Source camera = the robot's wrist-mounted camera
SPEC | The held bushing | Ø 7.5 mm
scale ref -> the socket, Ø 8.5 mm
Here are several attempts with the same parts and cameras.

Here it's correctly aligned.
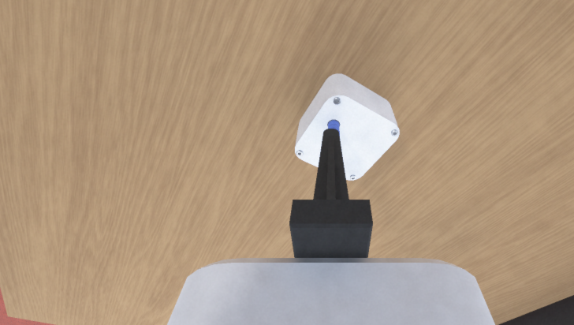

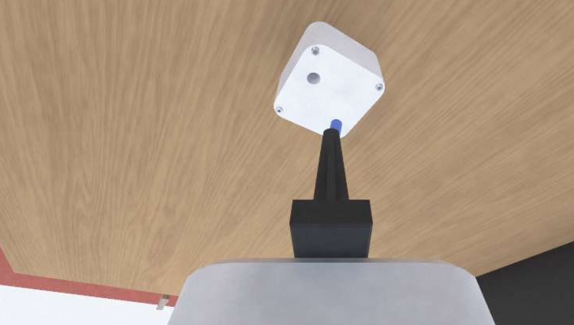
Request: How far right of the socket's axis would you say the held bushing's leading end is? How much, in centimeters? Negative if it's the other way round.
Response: 1.5
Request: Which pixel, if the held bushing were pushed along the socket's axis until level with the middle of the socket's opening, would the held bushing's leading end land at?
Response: (336, 113)
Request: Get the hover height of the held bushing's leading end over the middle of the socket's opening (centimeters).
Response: 1.1 cm

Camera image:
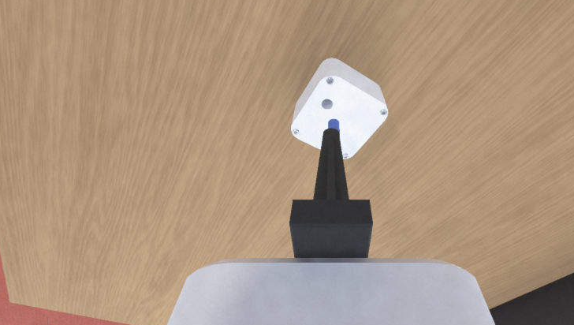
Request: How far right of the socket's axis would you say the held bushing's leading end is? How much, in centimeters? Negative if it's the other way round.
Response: 0.4
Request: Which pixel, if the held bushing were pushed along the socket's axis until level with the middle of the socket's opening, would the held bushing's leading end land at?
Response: (333, 106)
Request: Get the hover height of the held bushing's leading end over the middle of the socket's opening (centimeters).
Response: 2.1 cm

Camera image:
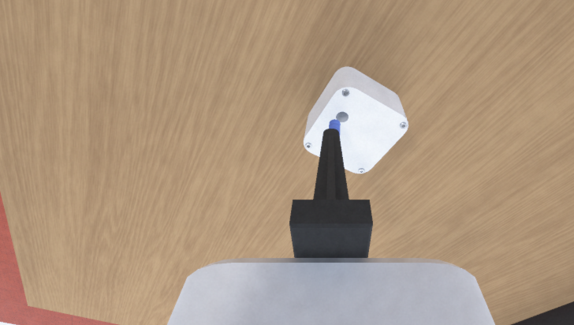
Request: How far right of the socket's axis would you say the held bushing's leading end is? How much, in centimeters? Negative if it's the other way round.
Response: -0.5
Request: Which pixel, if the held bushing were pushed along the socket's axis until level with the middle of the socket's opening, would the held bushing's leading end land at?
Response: (334, 120)
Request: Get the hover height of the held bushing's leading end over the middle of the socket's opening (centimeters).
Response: 0.5 cm

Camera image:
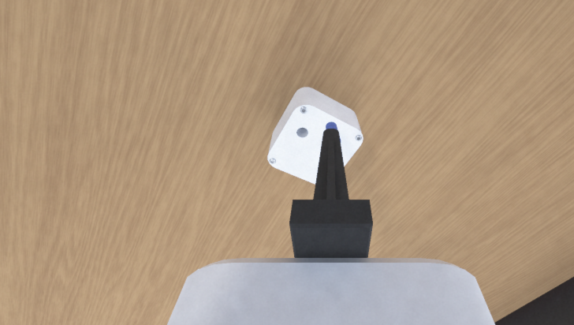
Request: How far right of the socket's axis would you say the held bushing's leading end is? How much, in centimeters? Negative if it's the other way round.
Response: 2.0
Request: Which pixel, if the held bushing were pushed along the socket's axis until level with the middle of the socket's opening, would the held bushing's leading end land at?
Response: (329, 117)
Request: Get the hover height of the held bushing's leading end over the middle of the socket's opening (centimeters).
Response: 1.3 cm

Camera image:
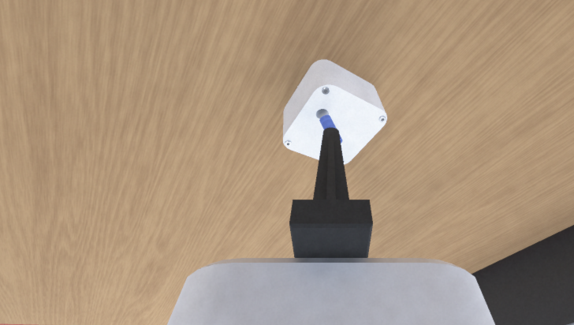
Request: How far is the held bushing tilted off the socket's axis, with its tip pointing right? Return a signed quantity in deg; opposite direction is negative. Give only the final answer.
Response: -16
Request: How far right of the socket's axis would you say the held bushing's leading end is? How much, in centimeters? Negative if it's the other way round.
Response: 0.1
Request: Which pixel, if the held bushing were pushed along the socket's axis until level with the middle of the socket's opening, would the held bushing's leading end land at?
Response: (324, 114)
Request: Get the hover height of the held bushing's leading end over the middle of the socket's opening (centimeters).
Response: 0.4 cm

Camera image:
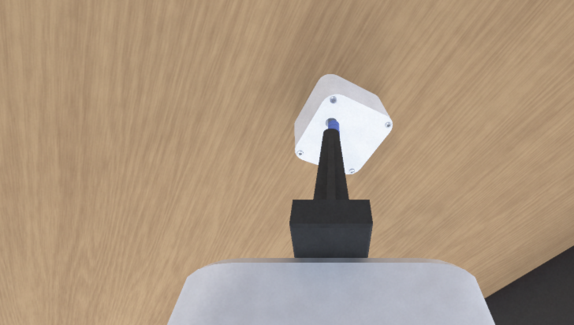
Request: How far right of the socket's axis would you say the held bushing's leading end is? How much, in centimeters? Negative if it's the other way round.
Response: 0.1
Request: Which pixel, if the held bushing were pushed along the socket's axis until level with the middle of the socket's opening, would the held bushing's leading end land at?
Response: (331, 117)
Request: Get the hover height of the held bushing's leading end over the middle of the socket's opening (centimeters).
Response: 0.9 cm

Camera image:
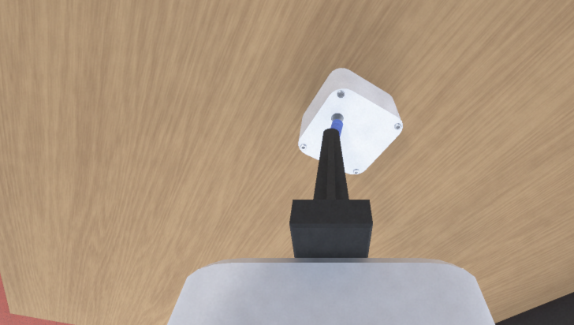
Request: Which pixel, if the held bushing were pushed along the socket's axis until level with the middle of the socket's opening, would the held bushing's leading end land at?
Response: (337, 120)
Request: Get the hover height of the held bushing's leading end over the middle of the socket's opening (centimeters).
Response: 0.5 cm
